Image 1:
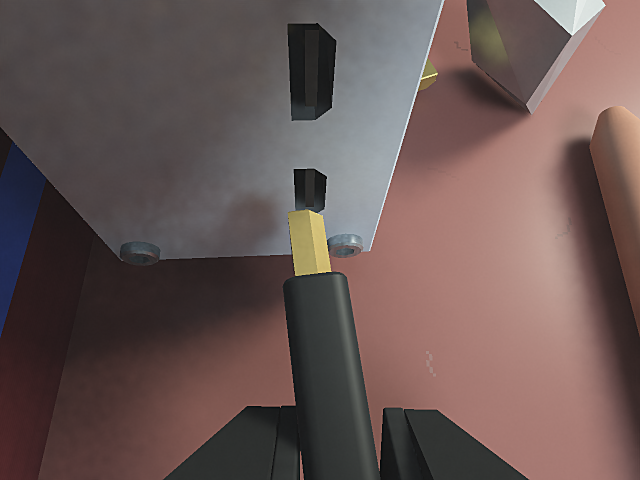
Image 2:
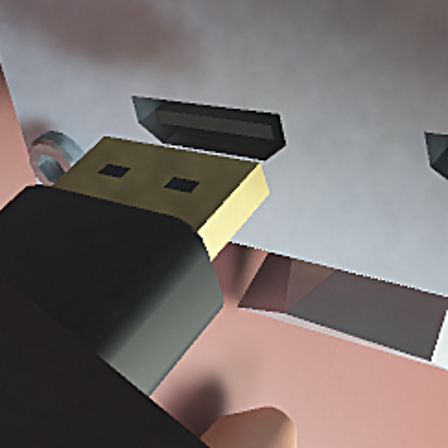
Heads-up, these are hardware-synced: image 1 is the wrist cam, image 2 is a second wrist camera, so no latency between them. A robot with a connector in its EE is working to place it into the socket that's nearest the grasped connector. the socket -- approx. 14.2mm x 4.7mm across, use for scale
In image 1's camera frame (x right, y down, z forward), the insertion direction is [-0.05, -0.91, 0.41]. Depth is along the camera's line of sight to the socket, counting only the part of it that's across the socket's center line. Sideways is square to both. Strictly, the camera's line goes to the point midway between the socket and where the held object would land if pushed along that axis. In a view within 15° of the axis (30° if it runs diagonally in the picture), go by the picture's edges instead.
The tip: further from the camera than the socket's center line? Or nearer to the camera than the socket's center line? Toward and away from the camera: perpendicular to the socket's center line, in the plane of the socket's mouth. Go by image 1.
Nearer
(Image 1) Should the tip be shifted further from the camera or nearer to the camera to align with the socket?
Further
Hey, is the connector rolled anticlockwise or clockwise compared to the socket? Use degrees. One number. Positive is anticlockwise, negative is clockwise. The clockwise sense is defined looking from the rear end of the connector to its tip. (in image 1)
1
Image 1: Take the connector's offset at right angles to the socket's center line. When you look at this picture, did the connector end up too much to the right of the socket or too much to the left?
left
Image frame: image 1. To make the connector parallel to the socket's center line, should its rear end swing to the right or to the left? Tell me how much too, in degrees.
5 degrees left
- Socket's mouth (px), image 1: (310, 194)
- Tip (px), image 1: (305, 231)
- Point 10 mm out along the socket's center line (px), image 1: (313, 255)
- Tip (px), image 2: (185, 170)
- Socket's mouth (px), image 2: (205, 128)
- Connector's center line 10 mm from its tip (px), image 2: (111, 247)
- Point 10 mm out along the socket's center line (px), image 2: (138, 187)
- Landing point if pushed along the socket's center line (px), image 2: (238, 123)
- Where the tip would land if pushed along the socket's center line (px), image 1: (303, 183)
